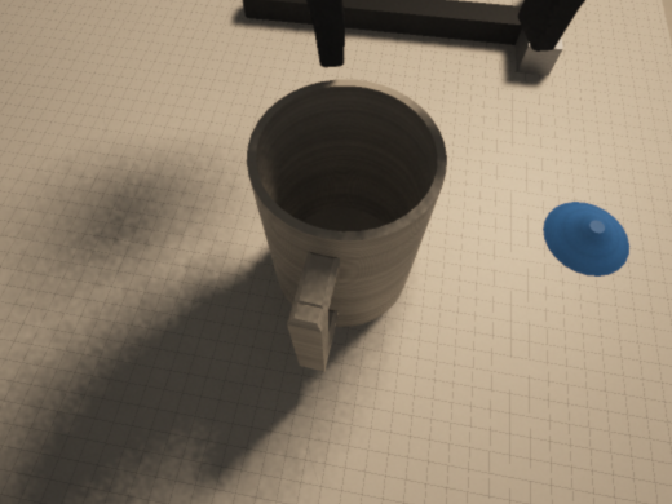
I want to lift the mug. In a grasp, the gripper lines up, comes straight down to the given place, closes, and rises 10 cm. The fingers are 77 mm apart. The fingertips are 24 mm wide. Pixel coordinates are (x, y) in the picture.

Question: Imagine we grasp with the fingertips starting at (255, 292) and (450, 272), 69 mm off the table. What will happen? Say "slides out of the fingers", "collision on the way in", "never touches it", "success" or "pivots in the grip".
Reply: success
